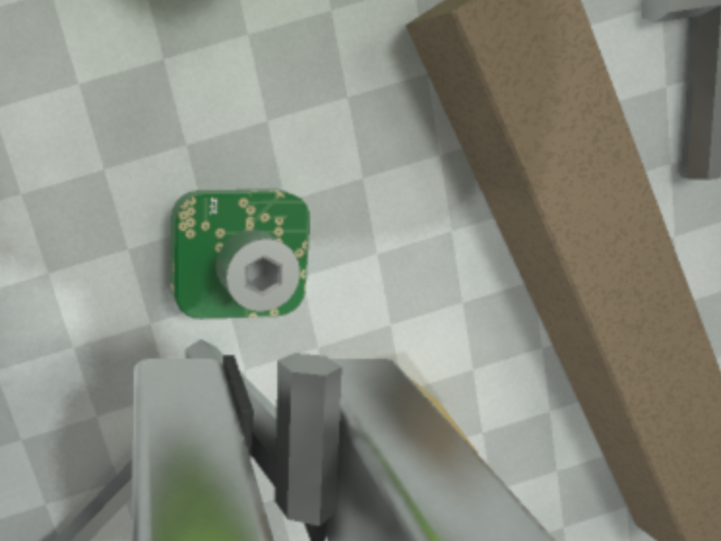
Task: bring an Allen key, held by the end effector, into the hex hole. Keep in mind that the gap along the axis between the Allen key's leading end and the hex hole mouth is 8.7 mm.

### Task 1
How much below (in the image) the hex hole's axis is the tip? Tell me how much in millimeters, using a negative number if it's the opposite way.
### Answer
13.3
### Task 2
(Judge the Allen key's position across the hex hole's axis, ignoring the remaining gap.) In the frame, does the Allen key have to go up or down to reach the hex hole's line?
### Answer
It has to go up in the frame.
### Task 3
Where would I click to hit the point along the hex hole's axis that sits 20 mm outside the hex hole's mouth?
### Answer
(300, 308)
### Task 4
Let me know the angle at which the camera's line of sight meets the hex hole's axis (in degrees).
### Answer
25 deg
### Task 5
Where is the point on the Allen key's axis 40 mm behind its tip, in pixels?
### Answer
(296, 469)
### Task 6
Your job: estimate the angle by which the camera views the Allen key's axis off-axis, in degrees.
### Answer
27 deg
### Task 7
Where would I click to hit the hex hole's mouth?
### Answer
(263, 275)
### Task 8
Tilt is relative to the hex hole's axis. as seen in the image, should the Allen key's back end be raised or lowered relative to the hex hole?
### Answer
it should be lowered.
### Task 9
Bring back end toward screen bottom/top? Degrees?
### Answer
Toward screen bottom, 4°
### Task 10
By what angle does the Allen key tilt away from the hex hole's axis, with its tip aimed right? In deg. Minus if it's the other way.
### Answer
-6
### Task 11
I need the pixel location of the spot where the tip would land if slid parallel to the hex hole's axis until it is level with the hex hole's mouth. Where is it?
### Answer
(191, 338)
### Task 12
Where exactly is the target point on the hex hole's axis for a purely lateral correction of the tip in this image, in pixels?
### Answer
(277, 288)
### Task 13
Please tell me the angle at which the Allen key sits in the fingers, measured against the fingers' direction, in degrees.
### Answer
14 deg
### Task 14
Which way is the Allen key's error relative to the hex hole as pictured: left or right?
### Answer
Left
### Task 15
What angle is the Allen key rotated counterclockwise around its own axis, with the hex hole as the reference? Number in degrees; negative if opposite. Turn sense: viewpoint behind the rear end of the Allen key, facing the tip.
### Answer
0
